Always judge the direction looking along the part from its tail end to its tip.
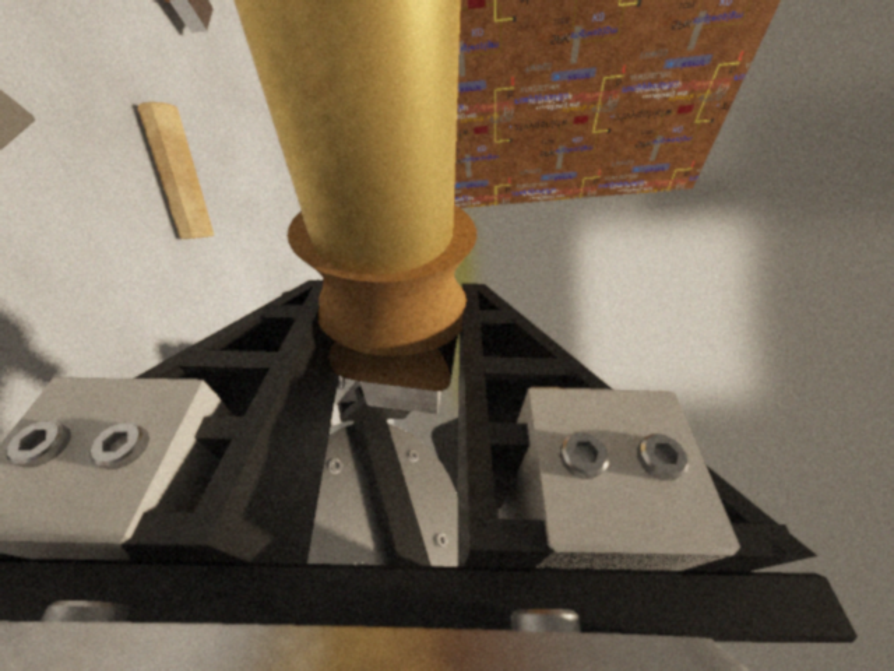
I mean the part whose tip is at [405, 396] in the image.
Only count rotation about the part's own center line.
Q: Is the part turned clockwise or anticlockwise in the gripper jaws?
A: clockwise

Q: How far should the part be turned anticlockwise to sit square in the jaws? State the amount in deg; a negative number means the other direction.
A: +7
